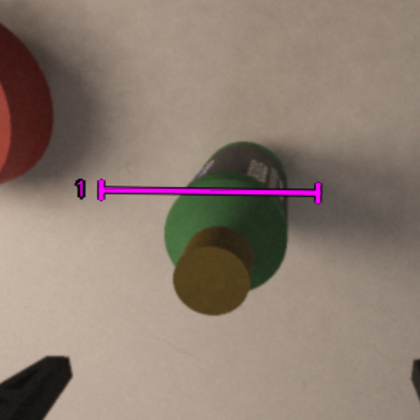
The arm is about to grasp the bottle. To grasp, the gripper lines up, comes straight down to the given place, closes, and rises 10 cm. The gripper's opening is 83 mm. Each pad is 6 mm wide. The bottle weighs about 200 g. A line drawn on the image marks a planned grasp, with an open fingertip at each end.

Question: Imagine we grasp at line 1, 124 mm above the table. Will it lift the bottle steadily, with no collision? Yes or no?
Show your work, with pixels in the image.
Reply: Open fingertips: (101, 190) and (318, 192)
Way in: clear.
Between the pads: nothing. They close 11 mm to the side of it.
Answer: No
